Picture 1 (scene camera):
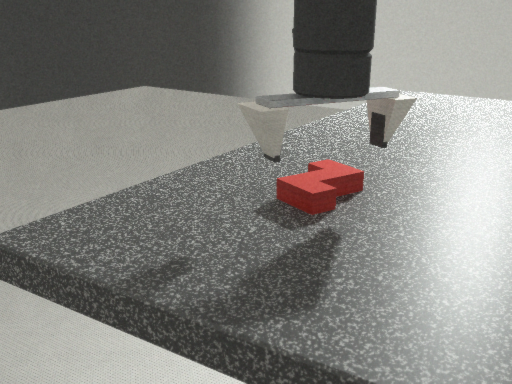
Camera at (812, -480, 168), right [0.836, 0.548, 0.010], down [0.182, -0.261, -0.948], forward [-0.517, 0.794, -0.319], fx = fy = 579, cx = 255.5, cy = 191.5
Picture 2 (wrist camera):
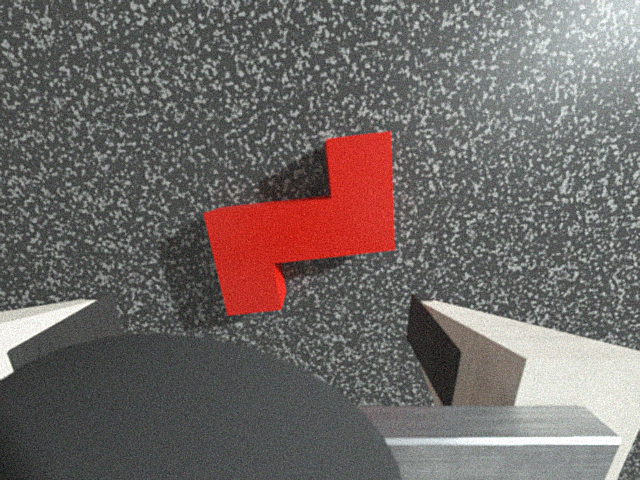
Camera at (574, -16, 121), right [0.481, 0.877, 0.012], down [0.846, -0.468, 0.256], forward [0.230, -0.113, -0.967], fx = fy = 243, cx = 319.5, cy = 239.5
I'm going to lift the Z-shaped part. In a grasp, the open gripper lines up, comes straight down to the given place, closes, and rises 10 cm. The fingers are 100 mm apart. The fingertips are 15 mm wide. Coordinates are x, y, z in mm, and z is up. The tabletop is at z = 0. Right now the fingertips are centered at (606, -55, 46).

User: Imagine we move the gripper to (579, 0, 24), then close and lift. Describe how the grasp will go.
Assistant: The fingers miss it, and close on air.

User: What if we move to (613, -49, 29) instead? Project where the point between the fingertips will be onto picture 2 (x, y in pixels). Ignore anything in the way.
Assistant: (294, 299)
